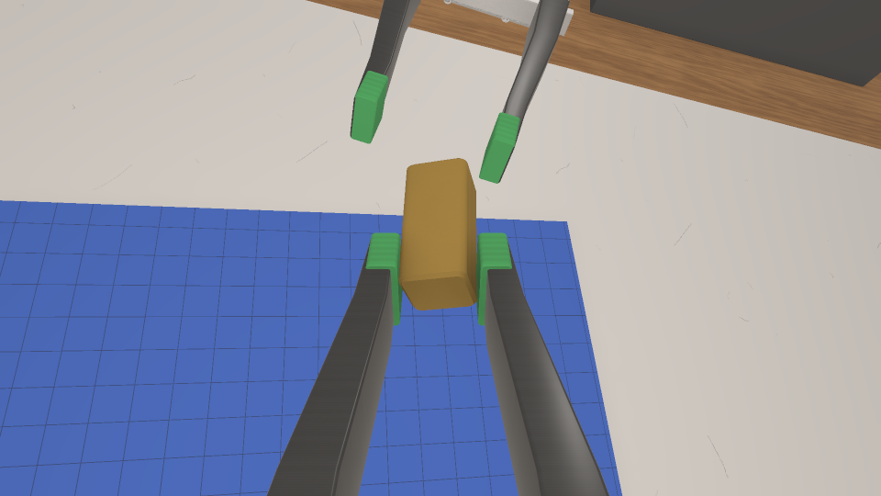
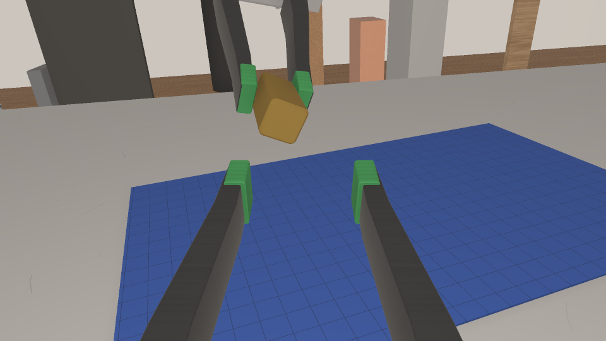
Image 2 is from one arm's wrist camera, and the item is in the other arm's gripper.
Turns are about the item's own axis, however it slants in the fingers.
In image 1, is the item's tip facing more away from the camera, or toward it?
away
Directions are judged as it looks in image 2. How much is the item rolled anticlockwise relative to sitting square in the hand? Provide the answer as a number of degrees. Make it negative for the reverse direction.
-14
